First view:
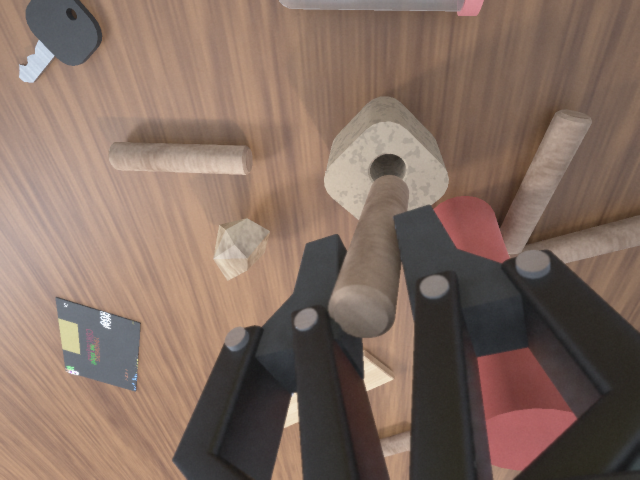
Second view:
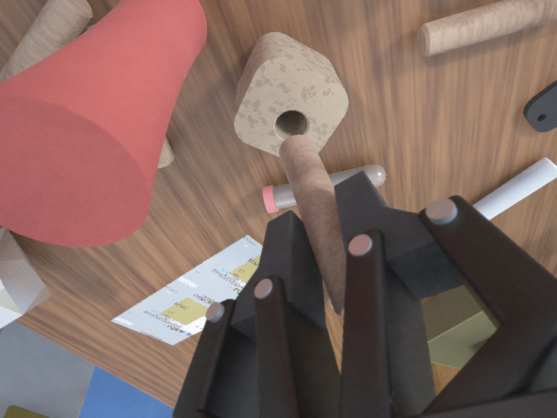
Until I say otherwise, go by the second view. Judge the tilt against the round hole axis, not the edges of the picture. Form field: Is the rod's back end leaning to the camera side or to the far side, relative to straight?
The back end leans 6° to the far side.
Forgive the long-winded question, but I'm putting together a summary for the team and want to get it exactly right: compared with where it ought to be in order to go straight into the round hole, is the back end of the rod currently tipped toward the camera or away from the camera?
Away
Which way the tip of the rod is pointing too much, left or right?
It points too much to the left.
